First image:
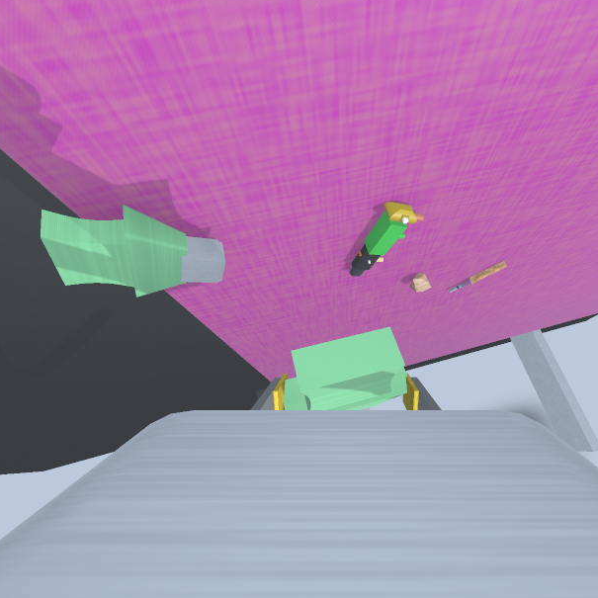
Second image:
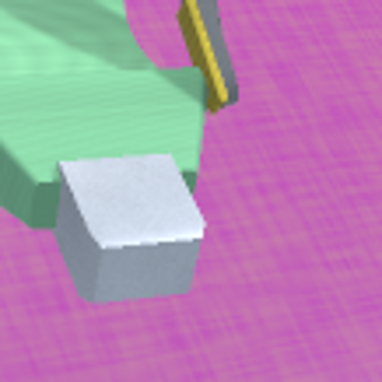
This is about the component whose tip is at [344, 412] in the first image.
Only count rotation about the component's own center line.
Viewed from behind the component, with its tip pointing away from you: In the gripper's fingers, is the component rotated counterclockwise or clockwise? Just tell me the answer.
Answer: Counterclockwise
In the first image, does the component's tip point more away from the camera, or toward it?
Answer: Away
